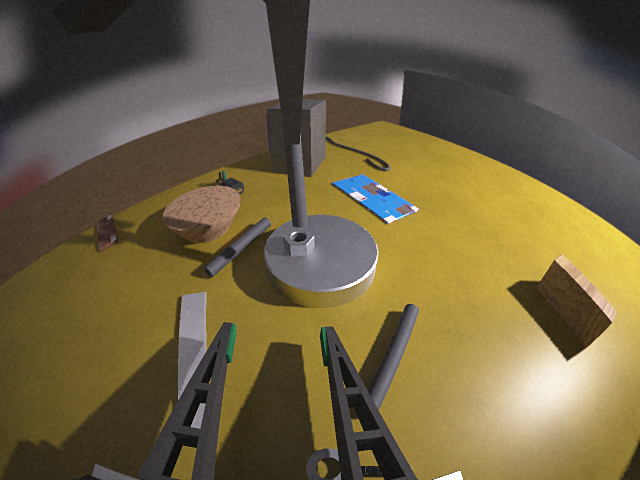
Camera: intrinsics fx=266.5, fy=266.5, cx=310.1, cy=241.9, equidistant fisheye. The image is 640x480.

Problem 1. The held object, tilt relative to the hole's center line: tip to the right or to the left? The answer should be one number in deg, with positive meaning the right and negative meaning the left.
2.3
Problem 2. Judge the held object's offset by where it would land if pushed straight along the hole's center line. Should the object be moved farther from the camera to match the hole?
Yes
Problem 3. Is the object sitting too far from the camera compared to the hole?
No
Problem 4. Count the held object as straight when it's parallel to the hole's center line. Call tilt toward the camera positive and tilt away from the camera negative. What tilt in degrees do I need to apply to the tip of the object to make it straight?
-16.6°
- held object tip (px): (300, 225)
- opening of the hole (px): (298, 236)
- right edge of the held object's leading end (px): (307, 224)
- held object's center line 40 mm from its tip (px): (294, 160)
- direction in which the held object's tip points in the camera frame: [0.07, 0.91, 0.40]
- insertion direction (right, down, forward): [0.02, 0.77, 0.64]
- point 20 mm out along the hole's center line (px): (297, 210)
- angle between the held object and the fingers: 16.8°
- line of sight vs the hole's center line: 51.5°
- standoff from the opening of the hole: 12 mm
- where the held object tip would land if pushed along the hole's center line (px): (301, 240)
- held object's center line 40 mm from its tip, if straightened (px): (297, 165)
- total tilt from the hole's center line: 16.8°
